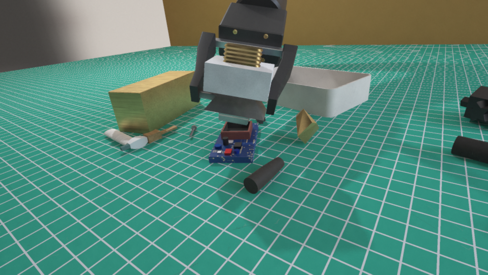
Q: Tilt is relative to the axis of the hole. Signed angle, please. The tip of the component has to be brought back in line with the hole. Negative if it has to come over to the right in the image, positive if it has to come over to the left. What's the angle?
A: -11°
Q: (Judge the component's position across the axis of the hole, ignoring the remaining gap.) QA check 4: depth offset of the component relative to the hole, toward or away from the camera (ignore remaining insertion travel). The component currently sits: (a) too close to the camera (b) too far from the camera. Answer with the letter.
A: a
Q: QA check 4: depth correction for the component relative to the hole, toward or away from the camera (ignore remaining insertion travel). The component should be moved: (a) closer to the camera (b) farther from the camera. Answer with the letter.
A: b
